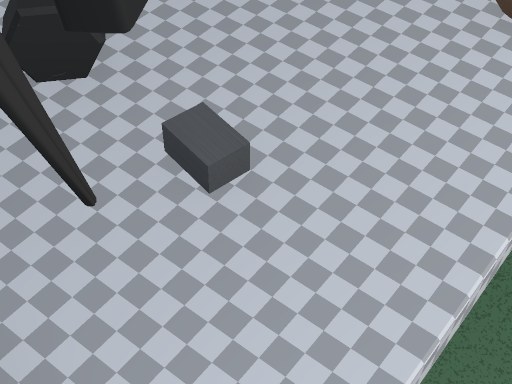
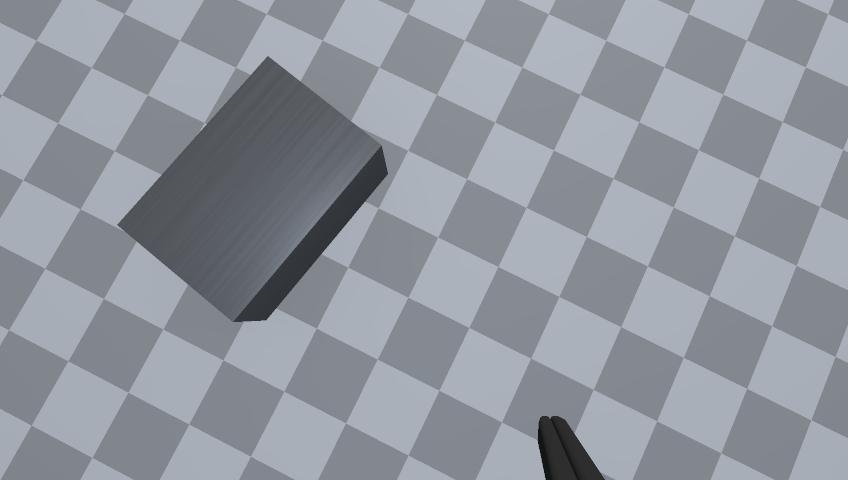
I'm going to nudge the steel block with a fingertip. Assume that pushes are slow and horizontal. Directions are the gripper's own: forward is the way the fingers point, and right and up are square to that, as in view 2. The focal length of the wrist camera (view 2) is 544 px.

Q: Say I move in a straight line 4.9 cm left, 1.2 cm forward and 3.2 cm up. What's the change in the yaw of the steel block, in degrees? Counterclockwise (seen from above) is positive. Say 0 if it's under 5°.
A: -10

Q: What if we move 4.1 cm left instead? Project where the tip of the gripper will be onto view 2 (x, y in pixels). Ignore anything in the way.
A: [323, 428]

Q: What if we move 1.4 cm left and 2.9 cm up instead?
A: [477, 274]
